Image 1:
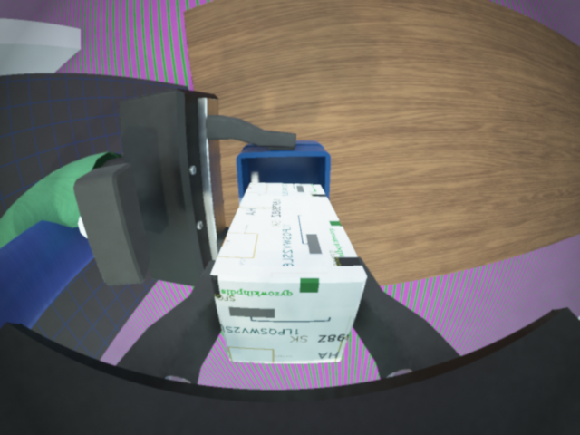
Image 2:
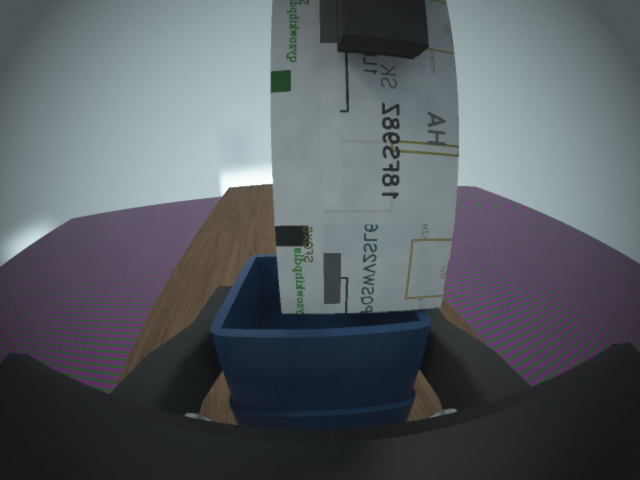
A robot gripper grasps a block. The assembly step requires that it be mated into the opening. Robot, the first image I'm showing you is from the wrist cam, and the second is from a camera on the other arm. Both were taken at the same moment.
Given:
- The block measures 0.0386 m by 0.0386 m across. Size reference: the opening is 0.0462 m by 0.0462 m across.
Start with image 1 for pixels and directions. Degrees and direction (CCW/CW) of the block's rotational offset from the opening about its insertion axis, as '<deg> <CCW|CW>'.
3 CW

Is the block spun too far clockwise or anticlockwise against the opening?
clockwise

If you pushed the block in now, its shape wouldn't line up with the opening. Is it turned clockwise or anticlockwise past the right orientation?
It's turned clockwise past it.

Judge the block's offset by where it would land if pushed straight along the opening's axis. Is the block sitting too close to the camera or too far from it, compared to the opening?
Too far

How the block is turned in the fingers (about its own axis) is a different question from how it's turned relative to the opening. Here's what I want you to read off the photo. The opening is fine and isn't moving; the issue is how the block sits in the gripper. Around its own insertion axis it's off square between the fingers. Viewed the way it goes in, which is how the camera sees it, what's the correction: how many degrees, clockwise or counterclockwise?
3 degrees counterclockwise

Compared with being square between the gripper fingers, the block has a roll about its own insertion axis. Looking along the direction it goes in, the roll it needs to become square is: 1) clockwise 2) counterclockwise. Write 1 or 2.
2
